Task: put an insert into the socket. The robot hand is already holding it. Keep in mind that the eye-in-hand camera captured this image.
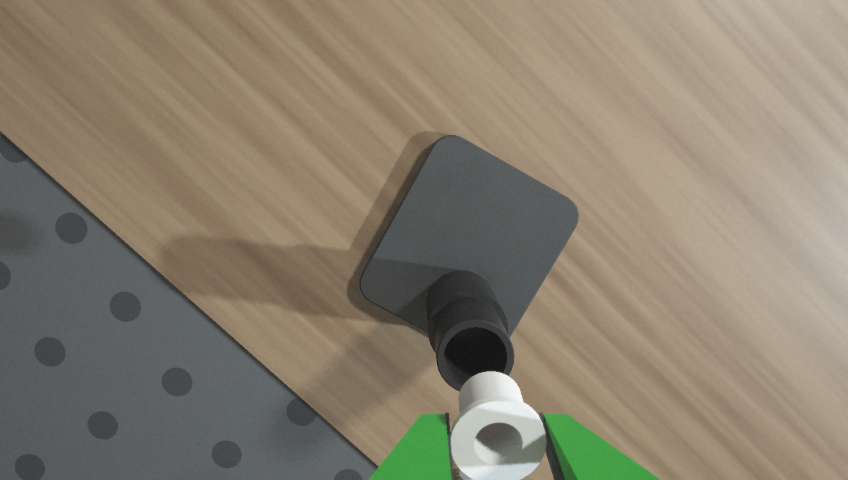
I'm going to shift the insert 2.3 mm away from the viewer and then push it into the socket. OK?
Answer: Not yet. Swing the insert's back end 2.5° to the right and 6.9° toward the viewer, pivoting on its leading end. Then make that move, and push it straight in.
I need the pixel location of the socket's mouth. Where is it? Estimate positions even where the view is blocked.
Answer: (475, 357)
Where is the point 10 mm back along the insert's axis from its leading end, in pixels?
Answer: (494, 424)
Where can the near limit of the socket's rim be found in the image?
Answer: (467, 328)
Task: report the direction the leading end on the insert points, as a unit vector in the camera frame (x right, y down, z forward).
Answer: [0.00, -0.28, 0.96]
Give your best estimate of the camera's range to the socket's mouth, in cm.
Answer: 18.0 cm
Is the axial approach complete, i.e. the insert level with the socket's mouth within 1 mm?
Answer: no
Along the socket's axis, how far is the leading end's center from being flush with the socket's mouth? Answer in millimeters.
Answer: 35.0 mm
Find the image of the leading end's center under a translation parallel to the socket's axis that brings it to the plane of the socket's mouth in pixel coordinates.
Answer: (475, 349)
